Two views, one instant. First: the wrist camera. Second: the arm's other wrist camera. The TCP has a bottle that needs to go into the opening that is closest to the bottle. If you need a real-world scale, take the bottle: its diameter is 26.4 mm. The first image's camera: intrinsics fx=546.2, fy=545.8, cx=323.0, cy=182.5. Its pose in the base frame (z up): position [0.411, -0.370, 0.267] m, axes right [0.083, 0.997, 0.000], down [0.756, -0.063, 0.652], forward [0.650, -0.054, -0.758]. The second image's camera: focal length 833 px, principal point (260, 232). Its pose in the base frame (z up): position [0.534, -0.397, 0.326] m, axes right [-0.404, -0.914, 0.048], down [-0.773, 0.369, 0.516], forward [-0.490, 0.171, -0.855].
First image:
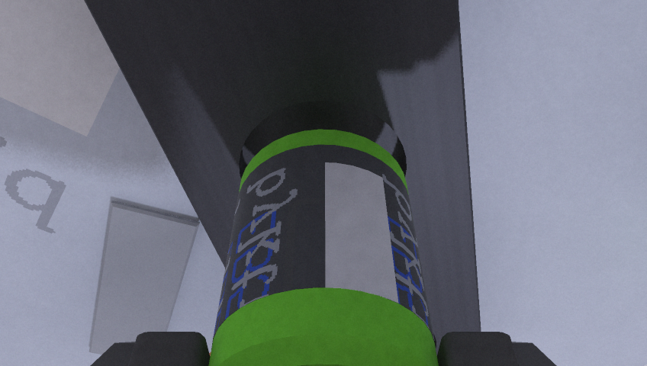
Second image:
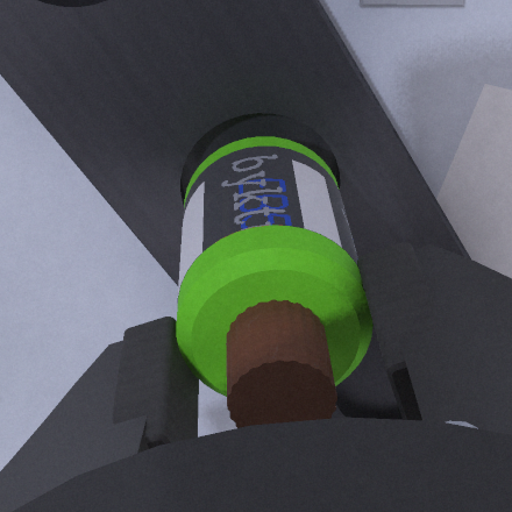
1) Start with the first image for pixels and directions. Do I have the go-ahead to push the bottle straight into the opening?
Yes. It's lined up and straight, so push it straight in.

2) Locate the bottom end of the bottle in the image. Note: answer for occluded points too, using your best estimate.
(323, 189)

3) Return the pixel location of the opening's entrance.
(322, 171)

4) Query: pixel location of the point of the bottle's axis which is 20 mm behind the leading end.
(323, 288)

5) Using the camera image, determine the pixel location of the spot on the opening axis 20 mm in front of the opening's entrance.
(322, 262)

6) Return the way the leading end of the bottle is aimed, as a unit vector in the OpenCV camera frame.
[0.00, -0.66, 0.76]

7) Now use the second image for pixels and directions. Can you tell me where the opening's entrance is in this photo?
(260, 187)

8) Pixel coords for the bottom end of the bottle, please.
(262, 202)

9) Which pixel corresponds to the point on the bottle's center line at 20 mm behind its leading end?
(268, 266)

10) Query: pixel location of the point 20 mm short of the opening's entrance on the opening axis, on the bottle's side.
(266, 248)

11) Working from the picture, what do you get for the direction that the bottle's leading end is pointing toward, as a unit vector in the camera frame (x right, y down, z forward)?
[-0.05, -0.51, 0.86]

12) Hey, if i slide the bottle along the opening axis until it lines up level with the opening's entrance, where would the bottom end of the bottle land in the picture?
(260, 189)

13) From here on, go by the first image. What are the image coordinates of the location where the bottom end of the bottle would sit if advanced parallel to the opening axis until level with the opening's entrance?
(323, 170)
